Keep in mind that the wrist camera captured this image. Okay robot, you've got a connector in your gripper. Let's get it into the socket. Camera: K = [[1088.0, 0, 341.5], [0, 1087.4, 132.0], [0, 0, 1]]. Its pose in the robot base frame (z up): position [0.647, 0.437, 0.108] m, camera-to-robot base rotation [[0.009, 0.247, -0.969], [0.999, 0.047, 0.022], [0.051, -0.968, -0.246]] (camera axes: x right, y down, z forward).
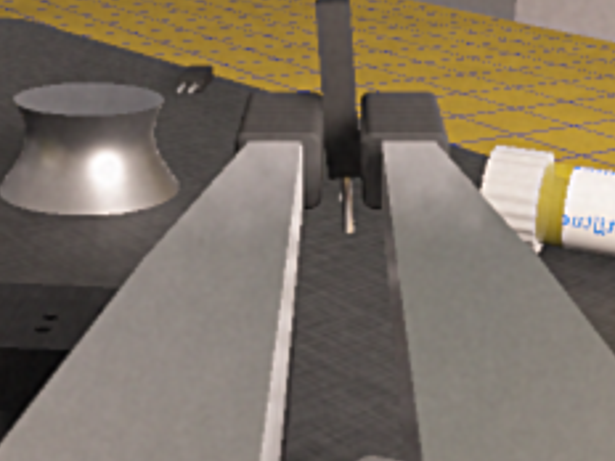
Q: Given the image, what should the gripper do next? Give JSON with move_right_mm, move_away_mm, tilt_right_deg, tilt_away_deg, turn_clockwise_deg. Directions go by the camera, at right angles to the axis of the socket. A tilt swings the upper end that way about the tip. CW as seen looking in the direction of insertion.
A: {"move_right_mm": -38.3, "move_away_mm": -16.1, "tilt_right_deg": 7, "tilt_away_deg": -1, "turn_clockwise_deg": 0}

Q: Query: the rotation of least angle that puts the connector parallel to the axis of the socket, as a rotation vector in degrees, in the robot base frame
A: [-7, 0, 0]

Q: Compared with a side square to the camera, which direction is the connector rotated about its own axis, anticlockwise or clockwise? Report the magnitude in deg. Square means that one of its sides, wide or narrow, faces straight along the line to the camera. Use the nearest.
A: Unclear from this view: somewhere between 30° clockwise and 4° anticlockwise. I'd look again from closer, or from another side.

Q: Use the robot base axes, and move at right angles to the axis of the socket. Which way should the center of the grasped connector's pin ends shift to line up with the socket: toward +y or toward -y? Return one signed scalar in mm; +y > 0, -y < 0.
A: -36.5

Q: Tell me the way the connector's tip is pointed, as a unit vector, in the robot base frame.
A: [0.00, 0.12, -0.99]

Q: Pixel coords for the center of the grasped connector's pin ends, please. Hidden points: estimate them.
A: (348, 226)

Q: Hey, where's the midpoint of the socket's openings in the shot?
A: (47, 322)

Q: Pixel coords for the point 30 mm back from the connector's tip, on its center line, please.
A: (333, 10)

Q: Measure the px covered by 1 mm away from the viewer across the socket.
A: 3.7

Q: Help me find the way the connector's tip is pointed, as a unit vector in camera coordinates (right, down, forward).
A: [0.07, 0.97, 0.25]

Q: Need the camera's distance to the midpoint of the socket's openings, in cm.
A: 13.8 cm

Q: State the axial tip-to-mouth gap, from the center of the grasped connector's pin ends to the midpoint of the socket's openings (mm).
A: 7.1 mm

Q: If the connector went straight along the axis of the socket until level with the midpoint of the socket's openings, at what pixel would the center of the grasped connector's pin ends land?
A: (345, 274)

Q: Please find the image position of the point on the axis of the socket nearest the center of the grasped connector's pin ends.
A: (46, 267)
